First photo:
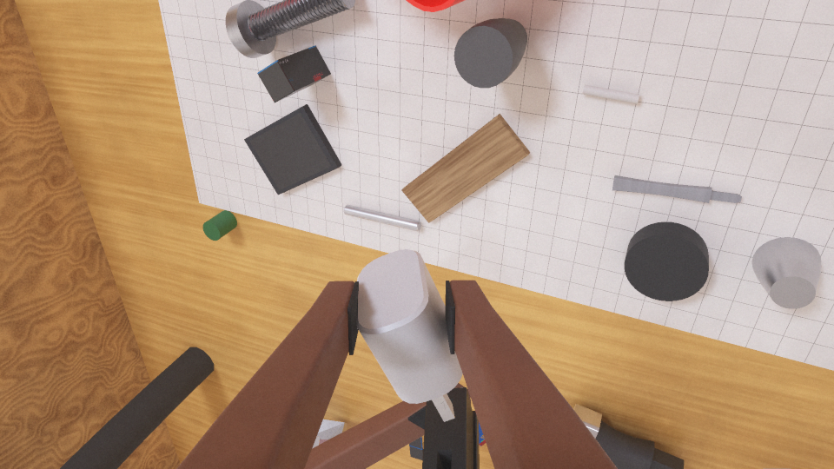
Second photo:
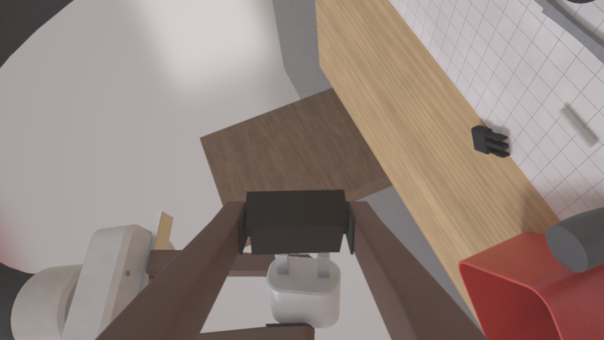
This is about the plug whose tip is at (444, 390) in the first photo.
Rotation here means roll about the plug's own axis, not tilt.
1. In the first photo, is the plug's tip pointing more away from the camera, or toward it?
Away

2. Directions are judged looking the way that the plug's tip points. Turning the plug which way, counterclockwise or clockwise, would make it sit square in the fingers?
Clockwise

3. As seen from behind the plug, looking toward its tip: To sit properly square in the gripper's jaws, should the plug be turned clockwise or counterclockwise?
Clockwise
